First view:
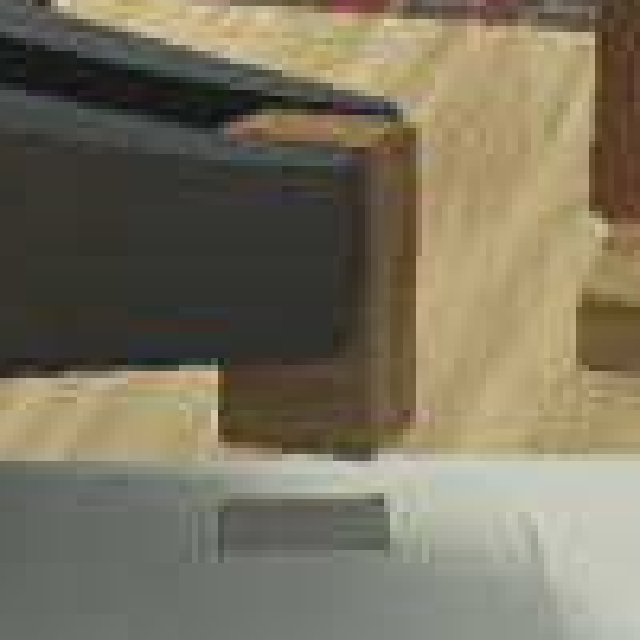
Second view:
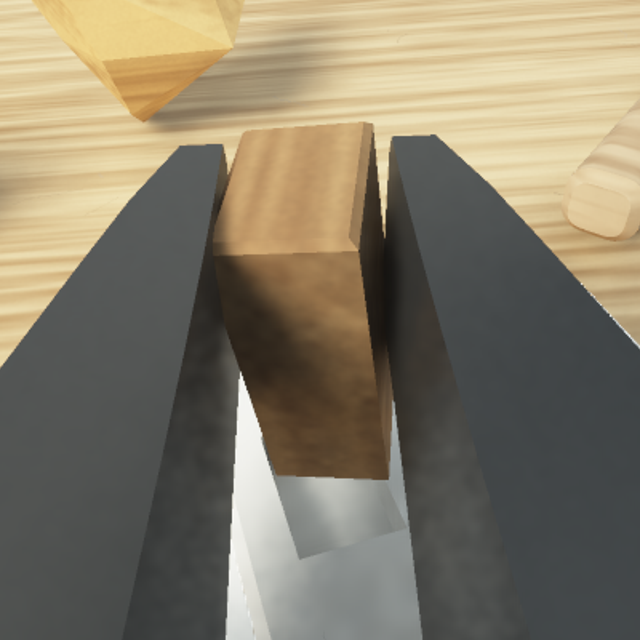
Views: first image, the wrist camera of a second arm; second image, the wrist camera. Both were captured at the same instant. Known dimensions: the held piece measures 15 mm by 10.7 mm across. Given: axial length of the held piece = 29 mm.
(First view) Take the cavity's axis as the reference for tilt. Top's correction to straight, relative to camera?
7° toward the camera.
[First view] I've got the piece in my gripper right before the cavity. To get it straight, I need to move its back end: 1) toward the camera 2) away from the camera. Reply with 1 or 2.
1
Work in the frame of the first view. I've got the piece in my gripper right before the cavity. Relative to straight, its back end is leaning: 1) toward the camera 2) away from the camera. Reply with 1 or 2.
2
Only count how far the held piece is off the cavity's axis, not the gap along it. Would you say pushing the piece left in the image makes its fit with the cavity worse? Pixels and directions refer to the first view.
No
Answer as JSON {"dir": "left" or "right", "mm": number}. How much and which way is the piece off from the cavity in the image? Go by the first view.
{"dir": "right", "mm": 1.0}
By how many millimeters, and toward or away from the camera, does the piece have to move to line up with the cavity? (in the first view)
1.5 mm away from the camera.
